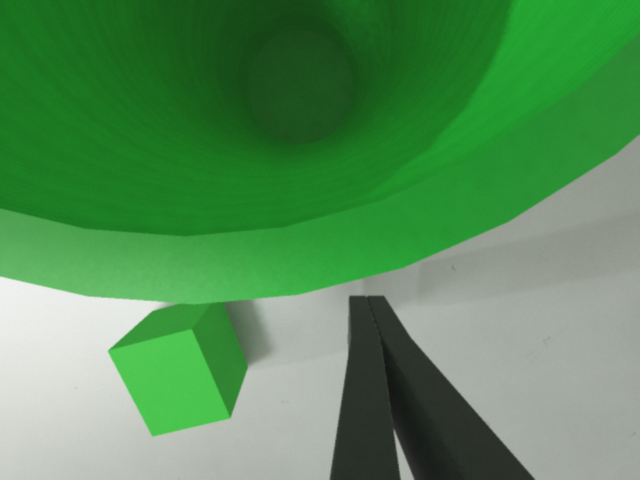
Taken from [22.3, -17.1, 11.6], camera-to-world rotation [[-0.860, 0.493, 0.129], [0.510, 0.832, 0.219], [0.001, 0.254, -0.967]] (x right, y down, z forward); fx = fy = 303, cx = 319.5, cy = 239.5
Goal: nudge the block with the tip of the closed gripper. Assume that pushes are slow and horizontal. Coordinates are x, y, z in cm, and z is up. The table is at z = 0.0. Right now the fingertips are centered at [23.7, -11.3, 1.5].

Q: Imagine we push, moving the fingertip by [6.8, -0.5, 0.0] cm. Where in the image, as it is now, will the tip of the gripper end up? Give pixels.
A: [209, 387]

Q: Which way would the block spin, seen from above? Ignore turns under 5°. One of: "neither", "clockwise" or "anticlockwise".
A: clockwise

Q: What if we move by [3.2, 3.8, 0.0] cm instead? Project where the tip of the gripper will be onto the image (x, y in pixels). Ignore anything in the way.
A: [341, 425]

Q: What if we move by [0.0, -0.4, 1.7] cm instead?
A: [366, 334]
